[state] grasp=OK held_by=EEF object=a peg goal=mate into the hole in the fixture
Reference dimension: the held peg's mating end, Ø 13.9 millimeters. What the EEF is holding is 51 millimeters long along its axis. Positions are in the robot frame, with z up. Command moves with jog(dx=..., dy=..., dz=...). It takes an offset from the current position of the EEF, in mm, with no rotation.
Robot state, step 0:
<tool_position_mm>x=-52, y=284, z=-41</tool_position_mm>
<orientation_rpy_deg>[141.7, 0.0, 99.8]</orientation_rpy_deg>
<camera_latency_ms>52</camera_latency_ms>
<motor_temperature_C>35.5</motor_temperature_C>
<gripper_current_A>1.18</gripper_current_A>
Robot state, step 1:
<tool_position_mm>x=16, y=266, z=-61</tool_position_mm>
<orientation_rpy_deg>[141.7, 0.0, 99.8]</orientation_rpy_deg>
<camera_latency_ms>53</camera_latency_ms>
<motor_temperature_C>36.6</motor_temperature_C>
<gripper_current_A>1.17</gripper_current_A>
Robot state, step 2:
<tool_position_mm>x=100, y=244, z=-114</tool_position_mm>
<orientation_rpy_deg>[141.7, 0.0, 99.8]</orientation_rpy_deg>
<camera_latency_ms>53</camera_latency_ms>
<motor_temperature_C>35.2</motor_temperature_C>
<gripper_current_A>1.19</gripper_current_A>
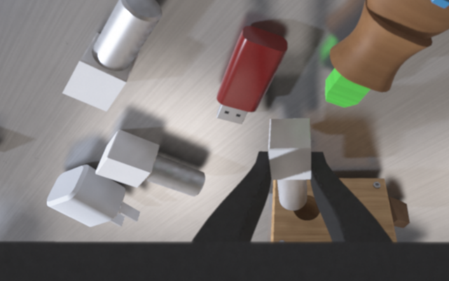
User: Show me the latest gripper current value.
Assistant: 1.19 A
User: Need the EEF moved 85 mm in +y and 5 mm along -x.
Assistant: jog(dx=-5, dy=85, dz=0)
